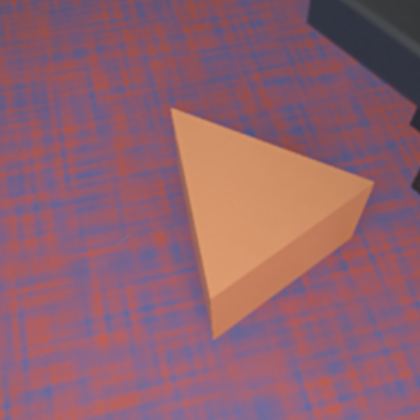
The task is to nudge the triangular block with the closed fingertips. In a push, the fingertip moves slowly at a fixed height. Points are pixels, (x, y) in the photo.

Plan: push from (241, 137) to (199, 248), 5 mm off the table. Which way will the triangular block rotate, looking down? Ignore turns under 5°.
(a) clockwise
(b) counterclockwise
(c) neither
b
